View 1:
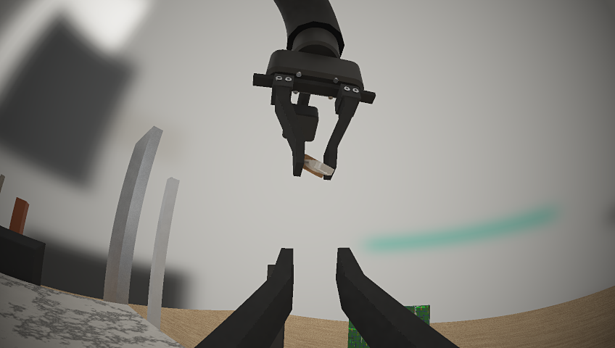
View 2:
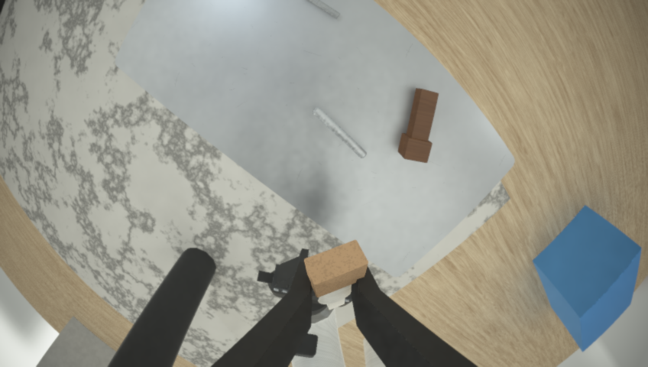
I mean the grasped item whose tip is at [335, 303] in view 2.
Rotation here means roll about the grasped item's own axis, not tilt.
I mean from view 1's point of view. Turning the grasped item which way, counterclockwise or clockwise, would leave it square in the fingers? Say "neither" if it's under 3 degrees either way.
counterclockwise
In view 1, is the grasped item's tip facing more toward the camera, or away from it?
toward
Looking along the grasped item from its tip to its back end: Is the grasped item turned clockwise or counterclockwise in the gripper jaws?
clockwise
